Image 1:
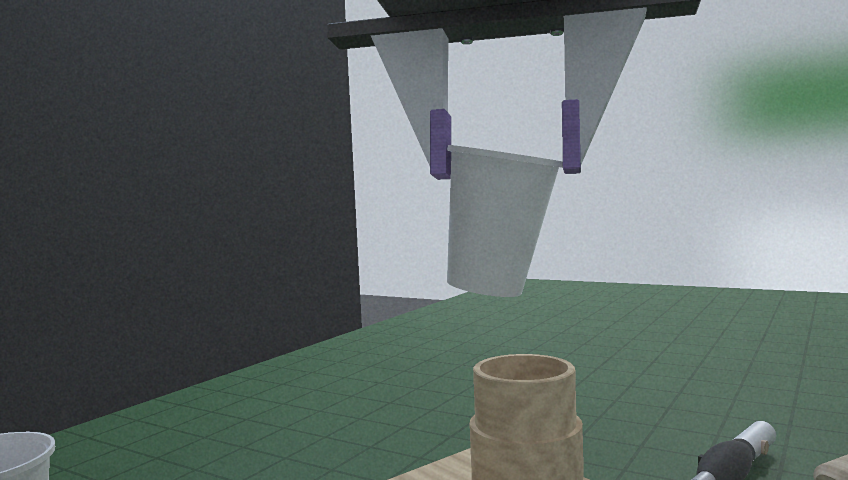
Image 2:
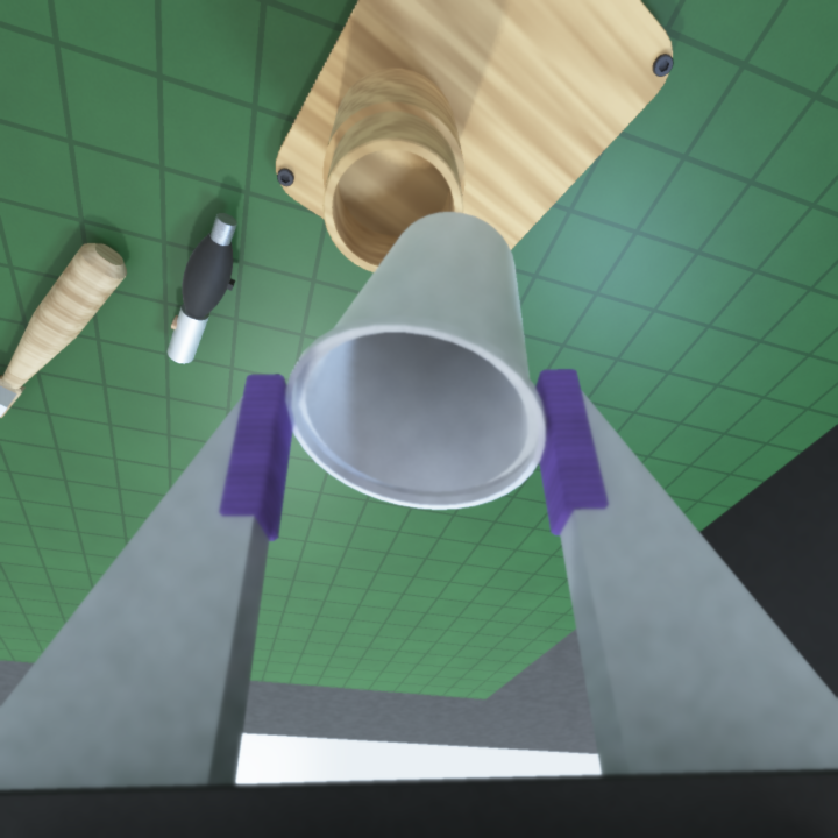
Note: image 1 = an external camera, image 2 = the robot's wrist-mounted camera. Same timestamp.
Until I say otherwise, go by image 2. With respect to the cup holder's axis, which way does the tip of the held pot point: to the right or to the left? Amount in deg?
right, 11.2°
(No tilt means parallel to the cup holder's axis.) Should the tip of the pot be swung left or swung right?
It should be swung left.
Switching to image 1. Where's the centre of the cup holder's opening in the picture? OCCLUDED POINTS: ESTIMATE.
[523, 366]
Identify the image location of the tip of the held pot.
[484, 287]
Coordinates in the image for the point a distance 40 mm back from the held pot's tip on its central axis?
[502, 173]
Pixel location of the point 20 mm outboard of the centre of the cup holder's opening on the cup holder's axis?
[521, 310]
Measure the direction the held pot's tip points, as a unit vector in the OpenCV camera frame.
[-0.15, 0.98, 0.13]
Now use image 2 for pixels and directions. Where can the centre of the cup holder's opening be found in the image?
[393, 214]
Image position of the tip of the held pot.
[452, 272]
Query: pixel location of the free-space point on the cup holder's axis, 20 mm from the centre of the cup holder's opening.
[392, 254]
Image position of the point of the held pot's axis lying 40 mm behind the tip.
[419, 400]
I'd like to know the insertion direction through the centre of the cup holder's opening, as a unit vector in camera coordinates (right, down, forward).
[-0.02, -0.72, 0.69]
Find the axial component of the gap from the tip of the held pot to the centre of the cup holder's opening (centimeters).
2.83 cm
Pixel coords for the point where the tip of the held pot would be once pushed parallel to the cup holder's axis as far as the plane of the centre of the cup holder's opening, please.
[444, 212]
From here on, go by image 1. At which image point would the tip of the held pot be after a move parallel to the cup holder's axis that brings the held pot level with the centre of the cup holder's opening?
[486, 366]
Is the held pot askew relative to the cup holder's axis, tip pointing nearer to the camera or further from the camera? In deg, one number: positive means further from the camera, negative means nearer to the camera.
1.4
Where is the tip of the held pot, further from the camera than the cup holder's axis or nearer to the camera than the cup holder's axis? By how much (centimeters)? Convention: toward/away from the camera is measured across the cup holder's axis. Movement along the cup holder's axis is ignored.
further, 0.16 cm
